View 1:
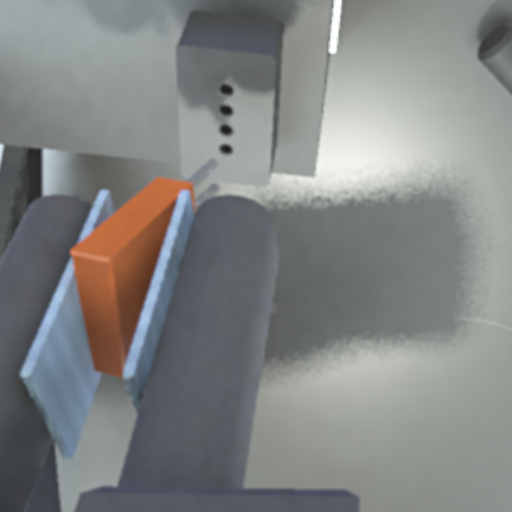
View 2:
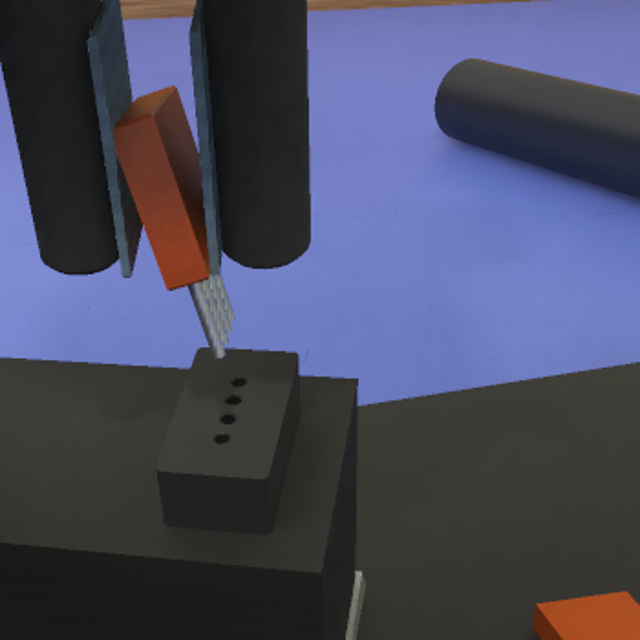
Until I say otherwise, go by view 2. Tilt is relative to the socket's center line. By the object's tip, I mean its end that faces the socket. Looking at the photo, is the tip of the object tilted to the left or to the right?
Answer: To the right.

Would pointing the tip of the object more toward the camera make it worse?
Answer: Yes

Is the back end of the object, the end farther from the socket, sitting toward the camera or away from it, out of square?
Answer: Away from it

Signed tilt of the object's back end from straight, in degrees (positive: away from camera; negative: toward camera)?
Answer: +16°

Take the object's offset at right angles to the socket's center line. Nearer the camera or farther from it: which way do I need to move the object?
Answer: Farther from it.

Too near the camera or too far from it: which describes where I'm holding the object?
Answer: Too near the camera.

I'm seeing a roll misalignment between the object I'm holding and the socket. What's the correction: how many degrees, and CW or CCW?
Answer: 8° CW
